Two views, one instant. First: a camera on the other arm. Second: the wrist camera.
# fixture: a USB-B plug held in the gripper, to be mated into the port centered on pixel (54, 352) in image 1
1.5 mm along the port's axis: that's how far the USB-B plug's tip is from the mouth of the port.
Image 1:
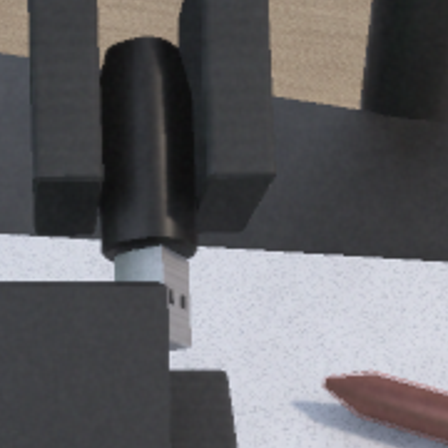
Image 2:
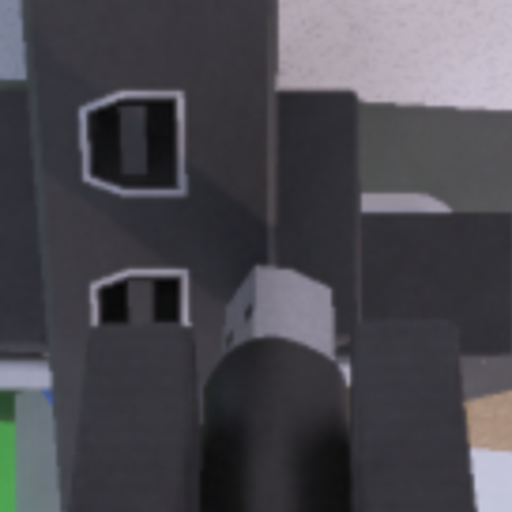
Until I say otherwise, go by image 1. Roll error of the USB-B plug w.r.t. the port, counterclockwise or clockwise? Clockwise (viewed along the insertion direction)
Clockwise
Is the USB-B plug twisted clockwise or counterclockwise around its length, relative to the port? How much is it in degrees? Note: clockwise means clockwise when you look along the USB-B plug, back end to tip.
30 degrees clockwise
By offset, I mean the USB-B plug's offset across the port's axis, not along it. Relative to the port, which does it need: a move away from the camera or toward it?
toward
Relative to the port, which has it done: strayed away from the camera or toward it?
away
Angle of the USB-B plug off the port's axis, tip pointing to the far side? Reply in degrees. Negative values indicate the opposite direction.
9
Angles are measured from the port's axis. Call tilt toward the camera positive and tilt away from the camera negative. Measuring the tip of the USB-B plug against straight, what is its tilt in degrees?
-9°
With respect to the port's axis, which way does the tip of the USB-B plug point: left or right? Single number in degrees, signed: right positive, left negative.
2
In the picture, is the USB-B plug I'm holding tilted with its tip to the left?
No
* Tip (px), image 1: (152, 347)
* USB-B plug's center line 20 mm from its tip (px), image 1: (147, 194)
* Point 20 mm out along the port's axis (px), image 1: (55, 206)
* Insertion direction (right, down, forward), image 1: [0.00, 0.97, -0.24]
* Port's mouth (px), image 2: (140, 316)
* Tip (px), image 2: (275, 301)
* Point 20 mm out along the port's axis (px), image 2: (133, 434)
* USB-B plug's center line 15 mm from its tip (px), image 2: (275, 411)
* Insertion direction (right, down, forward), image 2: [-0.04, -0.59, 0.80]
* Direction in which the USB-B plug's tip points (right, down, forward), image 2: [-0.01, -0.72, 0.70]
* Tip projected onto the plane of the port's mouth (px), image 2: (274, 293)
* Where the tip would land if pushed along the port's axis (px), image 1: (152, 358)
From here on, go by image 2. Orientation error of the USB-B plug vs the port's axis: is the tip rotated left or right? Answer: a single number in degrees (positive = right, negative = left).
2
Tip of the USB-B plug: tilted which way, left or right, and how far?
2° to the right
